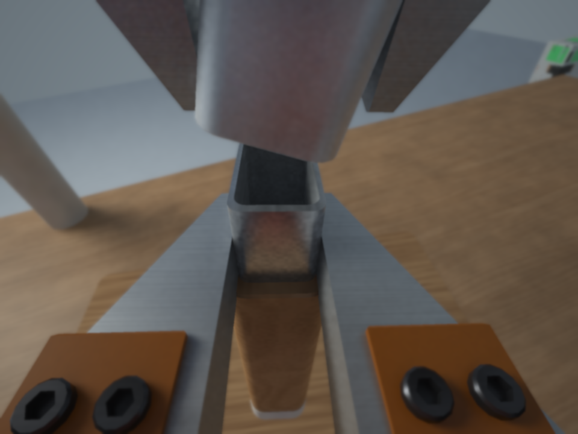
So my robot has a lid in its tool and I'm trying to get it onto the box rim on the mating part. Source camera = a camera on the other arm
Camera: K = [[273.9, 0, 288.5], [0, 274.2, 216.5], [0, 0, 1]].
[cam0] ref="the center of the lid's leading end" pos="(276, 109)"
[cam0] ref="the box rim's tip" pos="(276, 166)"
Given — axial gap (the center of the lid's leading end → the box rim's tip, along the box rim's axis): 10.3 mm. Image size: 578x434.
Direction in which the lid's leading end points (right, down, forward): [-0.26, 0.72, 0.64]
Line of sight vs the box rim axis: 58°
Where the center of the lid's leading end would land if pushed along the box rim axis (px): (276, 159)
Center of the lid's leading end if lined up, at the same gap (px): (276, 115)
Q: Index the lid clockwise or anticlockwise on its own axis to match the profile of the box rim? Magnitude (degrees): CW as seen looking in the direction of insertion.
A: 6° anticlockwise
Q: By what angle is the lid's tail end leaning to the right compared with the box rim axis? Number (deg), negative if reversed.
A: 13
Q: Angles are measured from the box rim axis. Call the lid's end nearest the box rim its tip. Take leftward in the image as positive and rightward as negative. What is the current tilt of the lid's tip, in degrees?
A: 13°
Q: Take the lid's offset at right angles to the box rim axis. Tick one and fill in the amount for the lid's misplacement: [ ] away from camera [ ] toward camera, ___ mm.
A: Away from camera, 2.8 mm
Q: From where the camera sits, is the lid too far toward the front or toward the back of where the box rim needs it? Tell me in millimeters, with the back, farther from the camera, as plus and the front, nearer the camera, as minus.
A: +2.8 mm
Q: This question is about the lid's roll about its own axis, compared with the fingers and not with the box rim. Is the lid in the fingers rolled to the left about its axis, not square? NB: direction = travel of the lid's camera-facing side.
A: Yes
